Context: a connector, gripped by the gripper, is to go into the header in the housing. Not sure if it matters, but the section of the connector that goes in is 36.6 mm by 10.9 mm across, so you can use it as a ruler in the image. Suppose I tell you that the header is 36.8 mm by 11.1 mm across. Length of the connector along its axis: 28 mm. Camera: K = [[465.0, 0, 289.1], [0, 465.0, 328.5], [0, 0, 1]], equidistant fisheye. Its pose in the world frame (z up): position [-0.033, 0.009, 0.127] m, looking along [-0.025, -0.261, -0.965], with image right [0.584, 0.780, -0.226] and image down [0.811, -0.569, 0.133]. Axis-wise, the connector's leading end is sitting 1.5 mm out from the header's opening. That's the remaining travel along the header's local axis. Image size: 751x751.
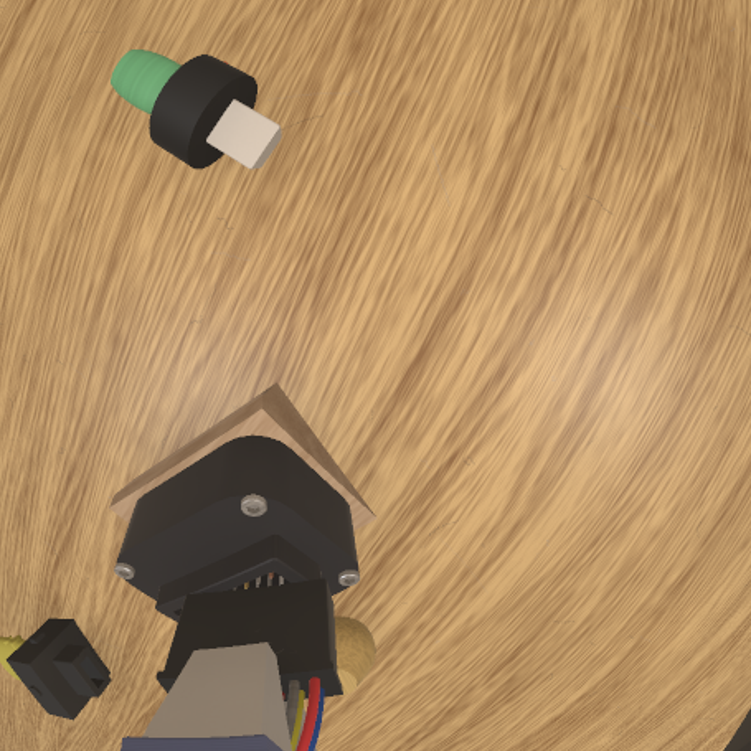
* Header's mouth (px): (233, 603)
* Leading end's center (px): (258, 601)
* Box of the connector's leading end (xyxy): [184, 576, 334, 620]
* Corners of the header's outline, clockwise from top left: (171, 611), (273, 571), (302, 590), (200, 628)
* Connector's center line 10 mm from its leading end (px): (255, 630)
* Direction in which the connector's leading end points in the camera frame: [0.03, -0.24, 0.97]
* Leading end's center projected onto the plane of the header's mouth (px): (259, 596)
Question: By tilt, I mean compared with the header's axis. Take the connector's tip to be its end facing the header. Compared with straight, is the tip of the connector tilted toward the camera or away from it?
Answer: The tip is tilted 11° away from the camera.
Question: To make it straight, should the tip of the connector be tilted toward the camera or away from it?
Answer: The tip should be tilted 11° toward the camera.
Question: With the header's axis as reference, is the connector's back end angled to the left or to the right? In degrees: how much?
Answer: 3° left
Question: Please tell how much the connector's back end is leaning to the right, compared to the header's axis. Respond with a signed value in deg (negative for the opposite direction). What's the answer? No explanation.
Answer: -3
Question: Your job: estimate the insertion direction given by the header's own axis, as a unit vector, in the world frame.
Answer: [-0.37, 0.00, -0.93]
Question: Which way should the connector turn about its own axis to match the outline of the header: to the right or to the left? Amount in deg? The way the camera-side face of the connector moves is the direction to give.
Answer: 25° left
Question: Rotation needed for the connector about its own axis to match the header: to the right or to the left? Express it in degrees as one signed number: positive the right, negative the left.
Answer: -25
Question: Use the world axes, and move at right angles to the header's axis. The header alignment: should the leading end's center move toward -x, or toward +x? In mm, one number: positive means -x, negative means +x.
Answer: 1.2
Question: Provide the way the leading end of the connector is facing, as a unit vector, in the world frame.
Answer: [-0.20, -0.09, -0.98]
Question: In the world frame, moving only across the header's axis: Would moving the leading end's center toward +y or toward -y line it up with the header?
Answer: -y
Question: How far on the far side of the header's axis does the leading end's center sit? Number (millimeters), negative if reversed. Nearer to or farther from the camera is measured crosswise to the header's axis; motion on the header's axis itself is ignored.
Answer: -4.7
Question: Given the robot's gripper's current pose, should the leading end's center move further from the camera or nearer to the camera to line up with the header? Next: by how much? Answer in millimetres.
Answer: 4.7 mm further
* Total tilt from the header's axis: 11°
